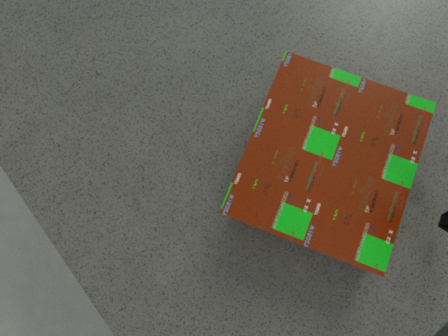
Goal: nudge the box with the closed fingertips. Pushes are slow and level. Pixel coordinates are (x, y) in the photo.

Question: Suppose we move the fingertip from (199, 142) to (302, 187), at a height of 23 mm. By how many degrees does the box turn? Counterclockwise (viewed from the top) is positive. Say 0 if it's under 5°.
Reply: 12
